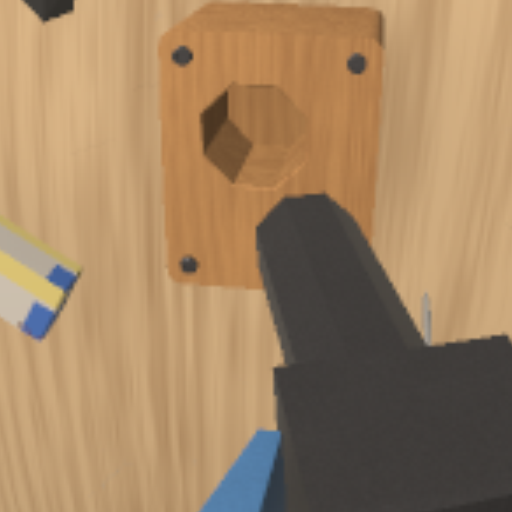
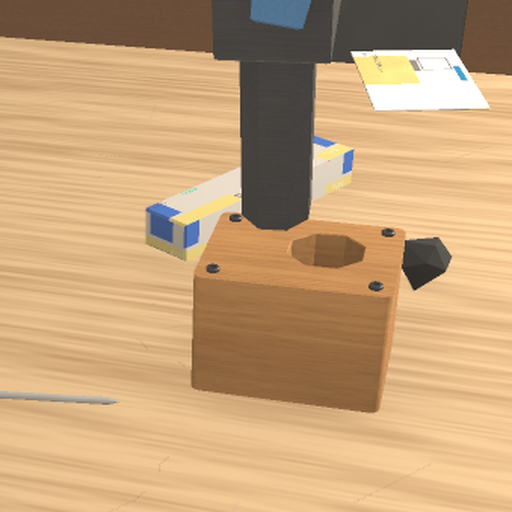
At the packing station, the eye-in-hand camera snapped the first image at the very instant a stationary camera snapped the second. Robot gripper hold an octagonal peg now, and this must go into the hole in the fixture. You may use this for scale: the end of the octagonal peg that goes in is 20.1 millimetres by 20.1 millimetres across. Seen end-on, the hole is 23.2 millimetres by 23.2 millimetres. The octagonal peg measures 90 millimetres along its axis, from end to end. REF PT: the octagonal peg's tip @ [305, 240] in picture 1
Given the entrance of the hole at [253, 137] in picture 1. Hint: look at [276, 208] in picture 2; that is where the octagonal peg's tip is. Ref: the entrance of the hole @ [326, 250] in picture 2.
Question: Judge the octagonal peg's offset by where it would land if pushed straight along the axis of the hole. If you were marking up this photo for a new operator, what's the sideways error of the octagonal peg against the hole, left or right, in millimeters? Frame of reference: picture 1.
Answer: Right, 17.5 mm

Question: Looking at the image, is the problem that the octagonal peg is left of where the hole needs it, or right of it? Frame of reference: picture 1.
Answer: It's right of it.

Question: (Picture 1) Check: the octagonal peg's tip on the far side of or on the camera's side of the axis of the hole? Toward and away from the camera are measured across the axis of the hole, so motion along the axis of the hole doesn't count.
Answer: Far side

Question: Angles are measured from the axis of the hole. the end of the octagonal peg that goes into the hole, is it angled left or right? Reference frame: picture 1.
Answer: left

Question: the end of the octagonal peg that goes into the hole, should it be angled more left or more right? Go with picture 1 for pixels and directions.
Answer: right
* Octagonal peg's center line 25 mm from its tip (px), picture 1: [331, 303]
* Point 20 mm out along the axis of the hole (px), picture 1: [237, 169]
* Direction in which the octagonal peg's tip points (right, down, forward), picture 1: [-0.22, -0.40, 0.89]
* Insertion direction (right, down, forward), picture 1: [0.05, -0.40, 0.92]
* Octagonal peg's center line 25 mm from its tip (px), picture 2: [277, 141]
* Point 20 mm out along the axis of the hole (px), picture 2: [331, 191]
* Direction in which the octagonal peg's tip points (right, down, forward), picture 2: [0.12, 0.65, 0.75]
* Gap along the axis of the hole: 19.3 mm
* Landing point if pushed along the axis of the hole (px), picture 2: [273, 264]
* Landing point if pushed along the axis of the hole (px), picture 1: [314, 203]

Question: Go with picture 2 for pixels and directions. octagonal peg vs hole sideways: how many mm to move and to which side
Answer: 16.2 mm, right

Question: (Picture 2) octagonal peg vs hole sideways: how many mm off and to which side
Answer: 16.2 mm, left
